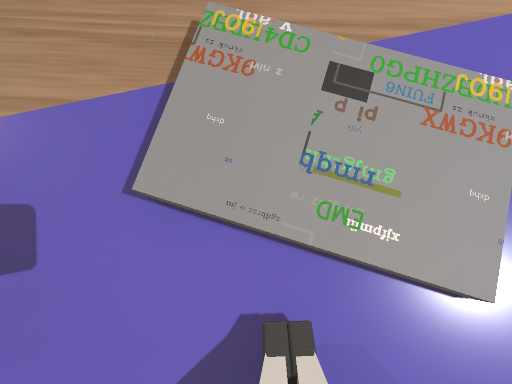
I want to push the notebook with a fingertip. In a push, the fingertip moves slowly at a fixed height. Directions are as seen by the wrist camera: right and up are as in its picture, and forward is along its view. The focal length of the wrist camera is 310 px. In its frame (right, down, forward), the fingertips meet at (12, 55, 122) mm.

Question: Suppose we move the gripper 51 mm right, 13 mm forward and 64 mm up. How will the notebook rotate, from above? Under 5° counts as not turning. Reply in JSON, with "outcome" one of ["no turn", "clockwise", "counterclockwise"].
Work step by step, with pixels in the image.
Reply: The push goes from (286, 332) to (400, 171).
In the image, it goes mostly up.
The center of mass is at (331, 141).
The push's line passes right of the center of mass.
Pushing up, right of the center of mass, turns it counterclockwise.
Answer: {"outcome": "counterclockwise"}

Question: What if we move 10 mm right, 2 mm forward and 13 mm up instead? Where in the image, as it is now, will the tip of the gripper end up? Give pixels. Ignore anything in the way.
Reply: (311, 298)
